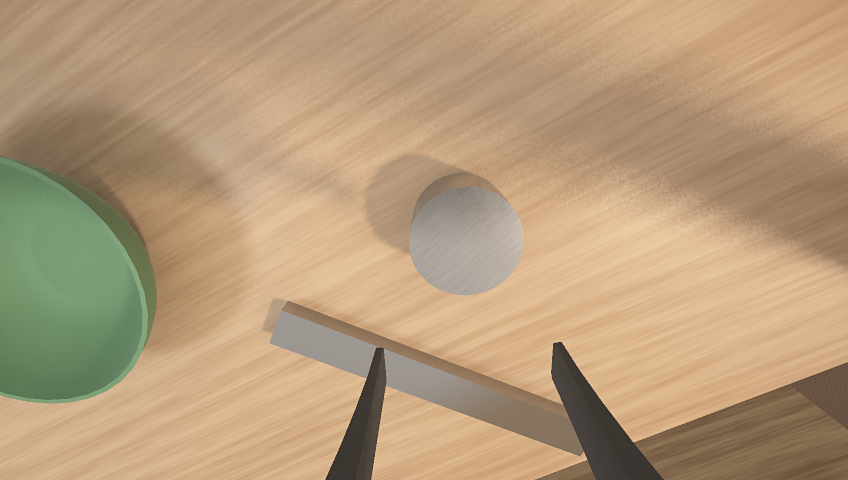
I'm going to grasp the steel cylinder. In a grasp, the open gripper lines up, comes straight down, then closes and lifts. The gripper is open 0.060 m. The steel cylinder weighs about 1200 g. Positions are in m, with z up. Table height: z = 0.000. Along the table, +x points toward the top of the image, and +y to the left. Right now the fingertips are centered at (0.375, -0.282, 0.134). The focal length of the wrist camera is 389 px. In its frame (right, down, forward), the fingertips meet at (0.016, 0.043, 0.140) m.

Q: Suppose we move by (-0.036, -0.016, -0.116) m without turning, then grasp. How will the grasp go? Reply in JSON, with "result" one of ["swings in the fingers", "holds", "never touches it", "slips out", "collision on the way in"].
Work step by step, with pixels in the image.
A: Open fingertips: (429, 299) and (519, 296)
Their height above the table: 0.017 m
Way in: clear.
Between the pads: nothing. They close 0.009 m to the side of it.
Answer: {"result": "never touches it"}

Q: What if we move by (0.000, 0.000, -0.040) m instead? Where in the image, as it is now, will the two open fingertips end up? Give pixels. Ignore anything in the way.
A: (394, 308) and (526, 304)

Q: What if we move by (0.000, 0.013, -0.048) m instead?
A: (368, 300) and (493, 296)

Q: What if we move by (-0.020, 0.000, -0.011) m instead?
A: (389, 386) and (538, 382)

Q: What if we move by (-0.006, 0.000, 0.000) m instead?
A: (384, 376) and (549, 371)
